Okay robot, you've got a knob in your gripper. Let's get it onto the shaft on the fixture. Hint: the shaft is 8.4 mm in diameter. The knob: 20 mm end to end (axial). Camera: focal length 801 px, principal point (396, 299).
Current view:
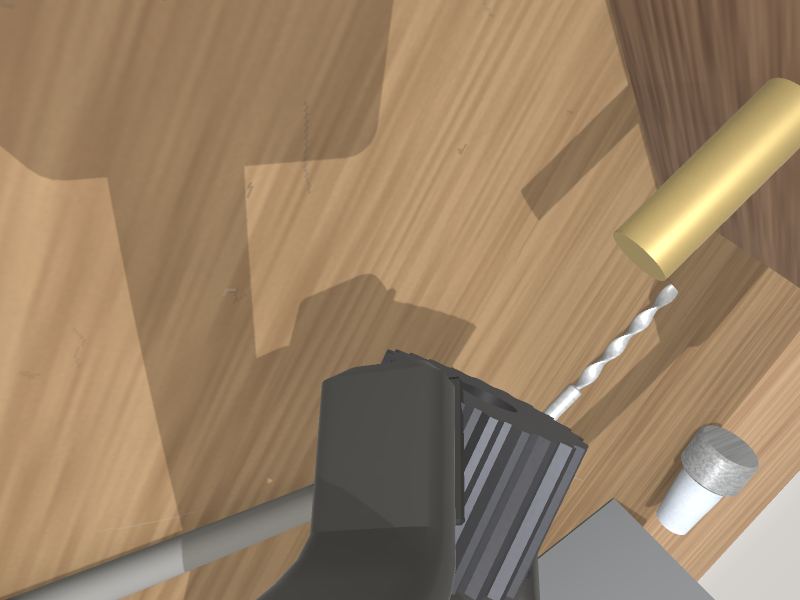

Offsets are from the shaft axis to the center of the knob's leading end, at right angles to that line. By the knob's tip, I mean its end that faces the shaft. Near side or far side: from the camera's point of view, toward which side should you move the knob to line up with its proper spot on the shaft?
Near side
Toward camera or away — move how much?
2.3 mm toward the camera.
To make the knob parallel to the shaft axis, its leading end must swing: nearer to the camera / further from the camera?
further
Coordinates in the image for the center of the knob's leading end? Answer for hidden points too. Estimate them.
(486, 396)
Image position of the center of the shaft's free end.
(638, 256)
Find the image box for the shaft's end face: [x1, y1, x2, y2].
[613, 232, 665, 281]
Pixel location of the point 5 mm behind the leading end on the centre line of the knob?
(469, 432)
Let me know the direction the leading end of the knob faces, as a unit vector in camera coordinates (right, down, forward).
[0.41, -0.91, -0.07]
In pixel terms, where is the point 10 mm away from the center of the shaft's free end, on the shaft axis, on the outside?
(580, 314)
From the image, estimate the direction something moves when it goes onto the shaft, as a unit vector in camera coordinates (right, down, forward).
[0.71, -0.70, -0.01]
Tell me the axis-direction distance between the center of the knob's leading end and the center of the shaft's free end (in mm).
25.2
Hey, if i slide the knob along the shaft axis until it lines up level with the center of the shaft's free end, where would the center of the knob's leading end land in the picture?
(630, 254)
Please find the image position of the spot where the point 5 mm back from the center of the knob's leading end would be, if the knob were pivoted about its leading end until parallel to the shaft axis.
(457, 424)
